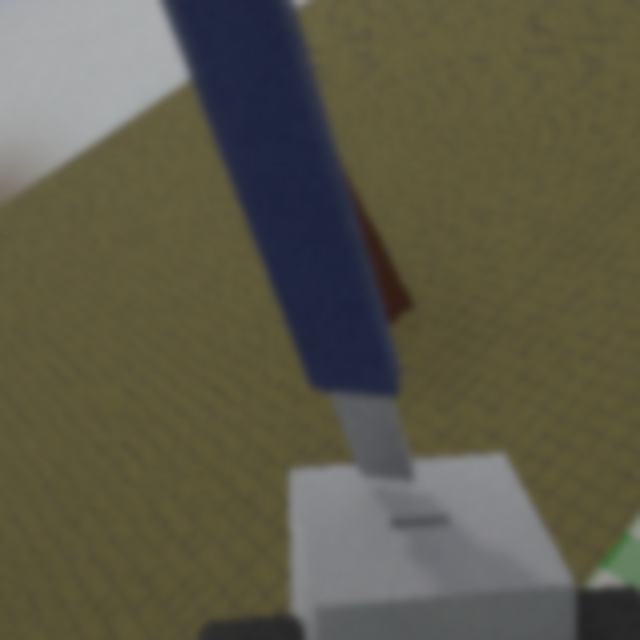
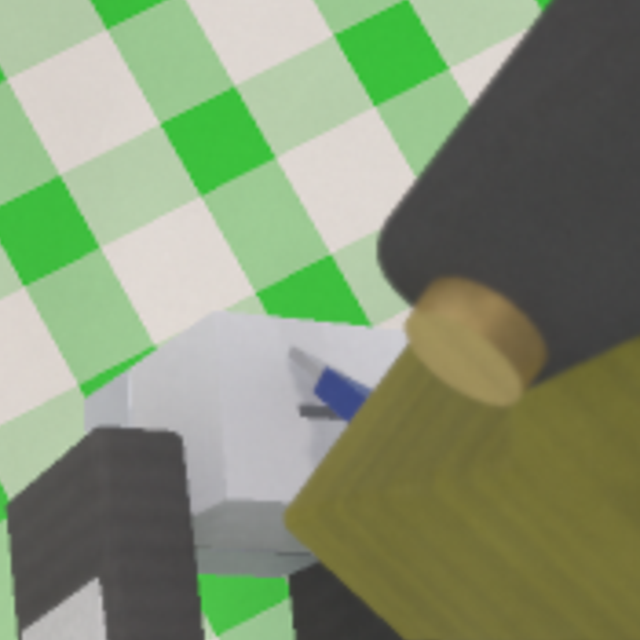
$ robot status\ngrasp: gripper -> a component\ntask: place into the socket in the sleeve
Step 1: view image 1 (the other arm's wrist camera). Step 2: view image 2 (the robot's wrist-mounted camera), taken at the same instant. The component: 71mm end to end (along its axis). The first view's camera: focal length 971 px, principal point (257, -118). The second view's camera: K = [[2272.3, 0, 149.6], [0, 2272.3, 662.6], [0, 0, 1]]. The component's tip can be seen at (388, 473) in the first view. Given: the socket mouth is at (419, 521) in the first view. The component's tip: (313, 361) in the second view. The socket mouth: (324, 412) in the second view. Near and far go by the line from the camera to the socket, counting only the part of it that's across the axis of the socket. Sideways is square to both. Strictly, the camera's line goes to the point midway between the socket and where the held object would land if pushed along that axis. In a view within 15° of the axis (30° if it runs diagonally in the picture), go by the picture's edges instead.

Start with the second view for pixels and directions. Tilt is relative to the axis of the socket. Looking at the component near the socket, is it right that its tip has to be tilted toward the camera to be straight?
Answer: Yes

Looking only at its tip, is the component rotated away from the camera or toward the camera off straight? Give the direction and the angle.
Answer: Away from the camera, 29.4°

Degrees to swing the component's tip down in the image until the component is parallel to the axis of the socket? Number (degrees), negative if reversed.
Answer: 16.9

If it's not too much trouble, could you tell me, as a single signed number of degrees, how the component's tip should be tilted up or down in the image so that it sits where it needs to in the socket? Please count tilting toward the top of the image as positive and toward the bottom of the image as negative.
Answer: -16.9°

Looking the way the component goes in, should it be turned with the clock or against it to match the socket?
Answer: Against it

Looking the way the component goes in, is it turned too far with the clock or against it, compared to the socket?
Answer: With it
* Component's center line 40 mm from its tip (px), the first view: (268, 120)
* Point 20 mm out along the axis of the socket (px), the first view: (415, 255)
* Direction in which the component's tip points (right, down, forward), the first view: [0.24, 0.81, 0.53]
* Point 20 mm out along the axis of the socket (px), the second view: (474, 329)
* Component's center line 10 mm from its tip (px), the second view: (345, 388)
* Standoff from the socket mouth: 1.6 mm
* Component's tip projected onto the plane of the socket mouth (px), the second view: (302, 368)
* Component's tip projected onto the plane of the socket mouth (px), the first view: (388, 493)
